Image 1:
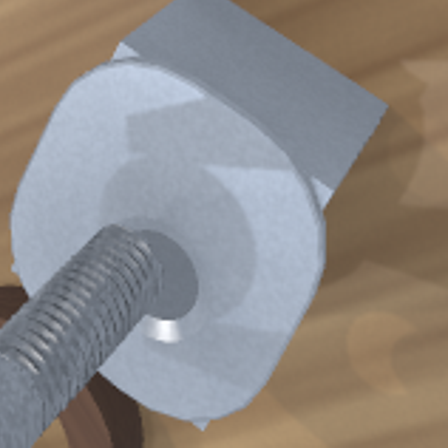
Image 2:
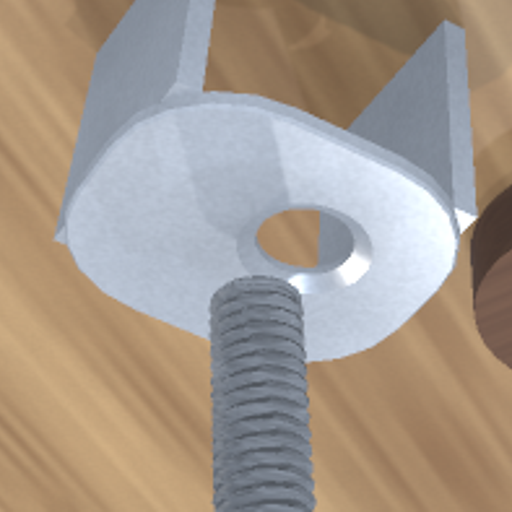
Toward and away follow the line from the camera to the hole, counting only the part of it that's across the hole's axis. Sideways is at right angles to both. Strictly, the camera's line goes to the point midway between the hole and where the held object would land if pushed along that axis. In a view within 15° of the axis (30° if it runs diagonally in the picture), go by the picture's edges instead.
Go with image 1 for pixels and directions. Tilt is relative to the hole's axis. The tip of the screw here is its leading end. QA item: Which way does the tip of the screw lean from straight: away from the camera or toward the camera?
The tip leans 9.4° toward the camera.
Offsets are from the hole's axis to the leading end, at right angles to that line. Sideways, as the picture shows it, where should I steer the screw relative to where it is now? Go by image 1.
Further right
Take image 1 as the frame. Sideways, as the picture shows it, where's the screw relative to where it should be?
Too far left
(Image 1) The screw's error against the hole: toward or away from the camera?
Toward
